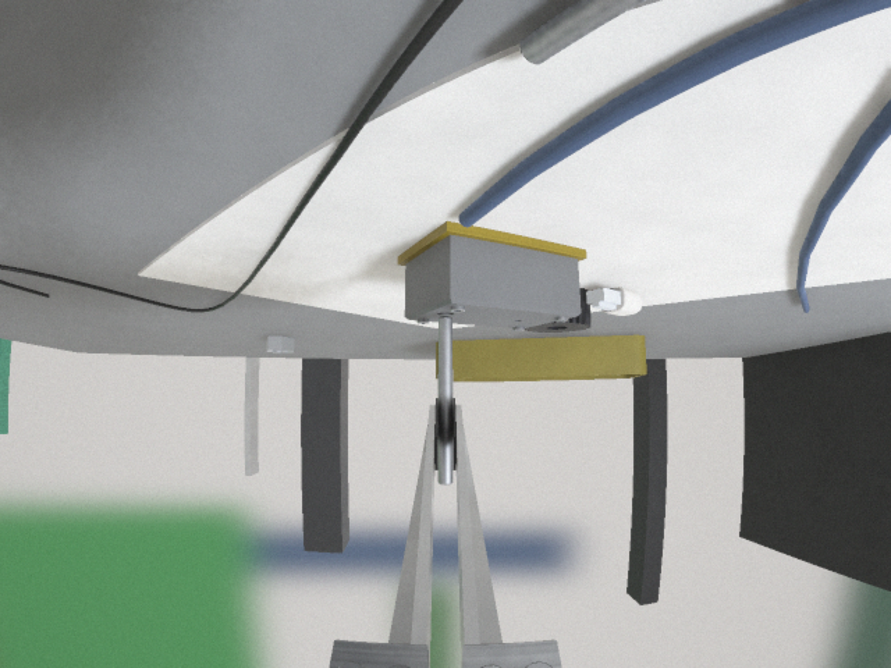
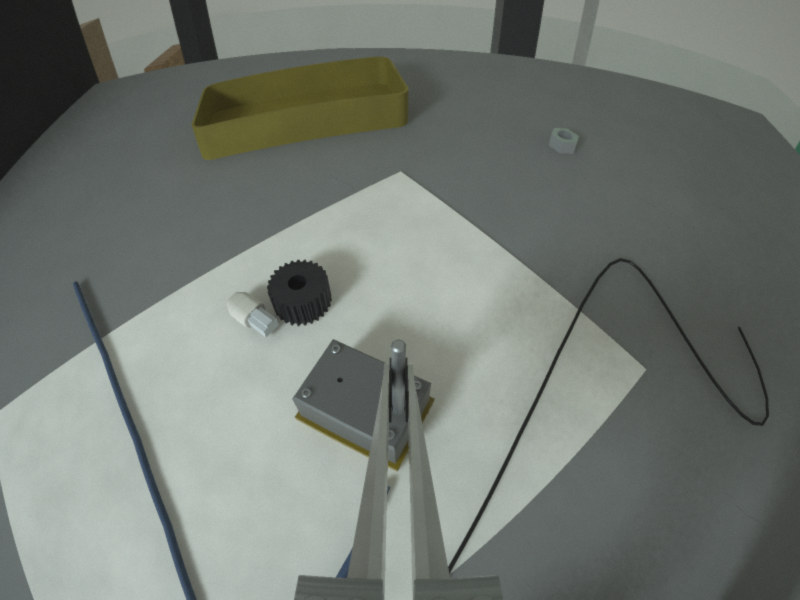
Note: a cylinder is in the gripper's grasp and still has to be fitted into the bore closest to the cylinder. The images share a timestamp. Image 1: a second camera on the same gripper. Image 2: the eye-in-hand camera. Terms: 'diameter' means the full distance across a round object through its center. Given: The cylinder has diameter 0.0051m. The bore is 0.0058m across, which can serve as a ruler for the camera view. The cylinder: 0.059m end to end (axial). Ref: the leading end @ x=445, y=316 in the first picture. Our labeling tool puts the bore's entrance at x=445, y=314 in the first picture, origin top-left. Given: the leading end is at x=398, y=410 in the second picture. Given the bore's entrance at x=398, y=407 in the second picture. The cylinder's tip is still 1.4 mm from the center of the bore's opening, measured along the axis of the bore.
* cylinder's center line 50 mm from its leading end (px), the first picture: x=445, y=458
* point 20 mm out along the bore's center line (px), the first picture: x=445, y=369
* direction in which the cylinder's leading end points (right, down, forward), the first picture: [0.00, -0.99, 0.14]
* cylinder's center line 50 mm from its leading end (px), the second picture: x=398, y=358
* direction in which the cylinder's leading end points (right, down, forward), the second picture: [0.00, 0.60, 0.80]
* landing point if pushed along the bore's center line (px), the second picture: x=398, y=411
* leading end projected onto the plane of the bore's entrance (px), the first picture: x=445, y=313
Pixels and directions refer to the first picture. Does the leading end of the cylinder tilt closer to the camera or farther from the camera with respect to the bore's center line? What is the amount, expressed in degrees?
0°
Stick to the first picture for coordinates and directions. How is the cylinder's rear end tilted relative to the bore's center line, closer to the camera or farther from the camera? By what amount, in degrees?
0°
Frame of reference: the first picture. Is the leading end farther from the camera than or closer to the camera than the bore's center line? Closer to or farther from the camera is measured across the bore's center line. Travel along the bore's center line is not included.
closer
